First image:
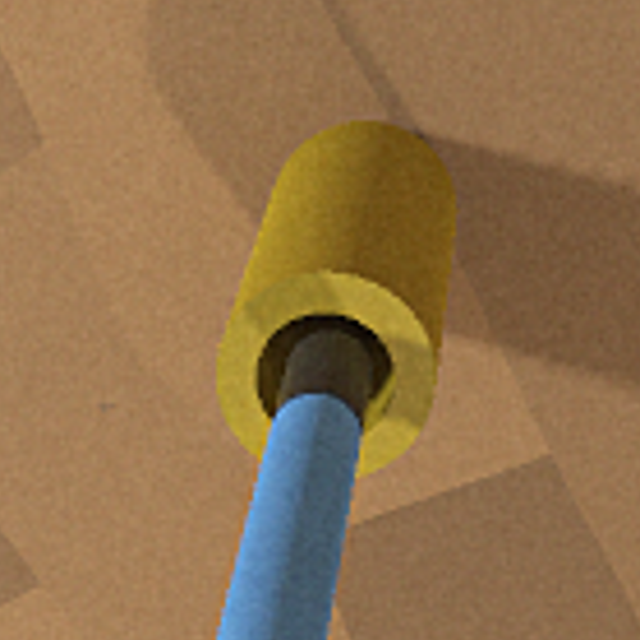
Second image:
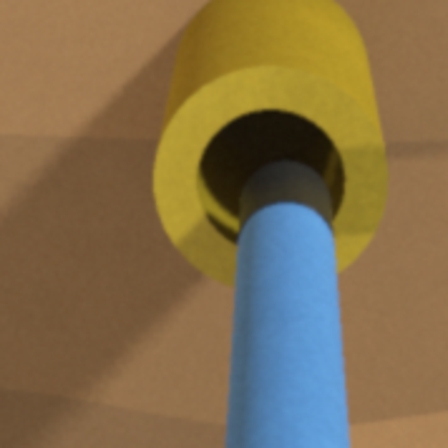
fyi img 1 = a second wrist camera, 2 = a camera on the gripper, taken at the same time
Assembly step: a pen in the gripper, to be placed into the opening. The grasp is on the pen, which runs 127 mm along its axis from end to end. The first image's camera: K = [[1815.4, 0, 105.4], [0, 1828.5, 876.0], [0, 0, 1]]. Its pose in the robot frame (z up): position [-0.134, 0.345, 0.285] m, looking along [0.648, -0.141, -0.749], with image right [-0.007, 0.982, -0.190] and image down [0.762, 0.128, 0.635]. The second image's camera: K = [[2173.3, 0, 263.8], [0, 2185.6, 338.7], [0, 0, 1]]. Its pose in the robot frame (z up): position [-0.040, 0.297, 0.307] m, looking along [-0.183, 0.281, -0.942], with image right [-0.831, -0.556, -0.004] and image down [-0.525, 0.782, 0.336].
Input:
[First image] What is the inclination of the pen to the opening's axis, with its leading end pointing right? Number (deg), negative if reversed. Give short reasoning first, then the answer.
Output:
Leading end at [330, 367]
30 mm back along its center line: [291, 547]
If it were straight, that would be at [289, 547]
The difference has a component of 2.3 px right
At about 13.96 px/mm, that's 2.3 / 13.96 = 0.2 mm
Its back end leans asin(0.2 / 30) = 0° that way
=> 0
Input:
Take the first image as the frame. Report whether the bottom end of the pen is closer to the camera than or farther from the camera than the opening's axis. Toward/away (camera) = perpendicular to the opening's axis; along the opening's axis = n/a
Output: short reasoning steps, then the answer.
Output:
The first image: leading end at [330, 367], opening at [324, 380]
The second image: leading end at [285, 201], opening at [271, 182]
Let g be the gap along the axis, d the offset away from the first image's camera, and s the offset to the right in the first image
s ≈ 0.2 mm
In the first image it looks -1.1 mm out along the axis: 0.43 g + 0.9 d = -1.1
In the second image it looks 1.5 mm out along the axis: 0.27 g - 0.63 d + 0.73 s = 1.5
Solving: g = 1.0 mm, d = -1.7 mm
=> closer
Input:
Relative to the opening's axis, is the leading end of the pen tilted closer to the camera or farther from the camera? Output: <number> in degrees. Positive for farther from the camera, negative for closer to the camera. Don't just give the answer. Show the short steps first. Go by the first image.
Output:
If it were straight, the pen would be seen about 25° from end-on
It's seen about 25° from end-on
Its back end leans 25 - 25 = 0°
=> 0
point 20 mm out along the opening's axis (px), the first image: [298, 493]
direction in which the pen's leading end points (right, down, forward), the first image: [0.18, -0.64, 0.75]
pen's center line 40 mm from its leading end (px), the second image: [286, 383]
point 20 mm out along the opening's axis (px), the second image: [270, 257]
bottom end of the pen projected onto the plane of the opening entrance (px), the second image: [285, 198]
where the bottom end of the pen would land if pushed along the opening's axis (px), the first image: [331, 362]
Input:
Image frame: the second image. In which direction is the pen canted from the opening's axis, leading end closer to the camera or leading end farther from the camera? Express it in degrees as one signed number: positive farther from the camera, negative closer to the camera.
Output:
0
